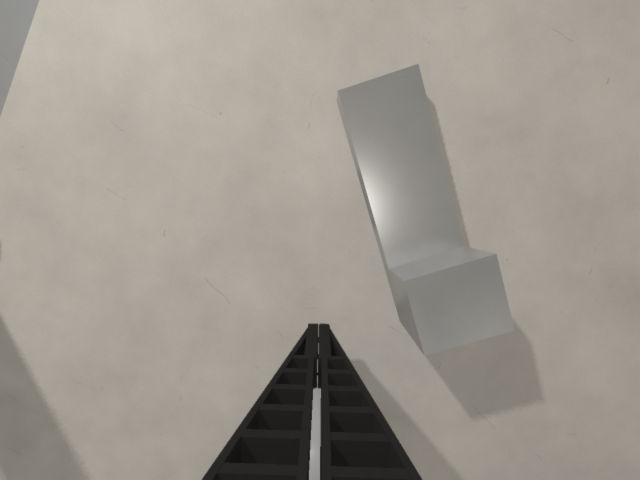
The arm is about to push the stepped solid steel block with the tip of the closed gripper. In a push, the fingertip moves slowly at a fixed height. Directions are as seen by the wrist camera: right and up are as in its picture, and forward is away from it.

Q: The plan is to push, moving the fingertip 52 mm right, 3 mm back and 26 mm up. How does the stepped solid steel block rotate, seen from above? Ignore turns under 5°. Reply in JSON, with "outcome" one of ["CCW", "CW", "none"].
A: {"outcome": "CCW"}

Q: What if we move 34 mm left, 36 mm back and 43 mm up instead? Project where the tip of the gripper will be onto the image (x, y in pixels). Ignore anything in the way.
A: (230, 260)

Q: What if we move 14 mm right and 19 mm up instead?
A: (344, 301)

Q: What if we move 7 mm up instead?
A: (318, 322)
